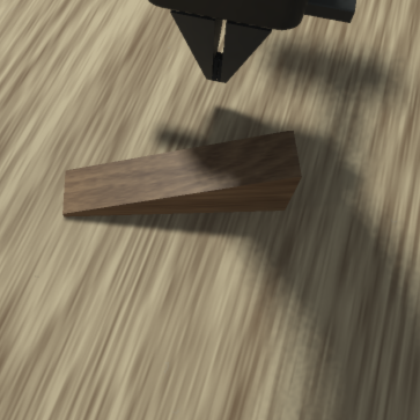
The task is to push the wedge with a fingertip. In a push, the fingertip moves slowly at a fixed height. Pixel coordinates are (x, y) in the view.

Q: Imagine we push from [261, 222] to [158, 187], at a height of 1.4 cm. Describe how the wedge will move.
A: It slides, and turns clockwise by about 10° (seen from above).
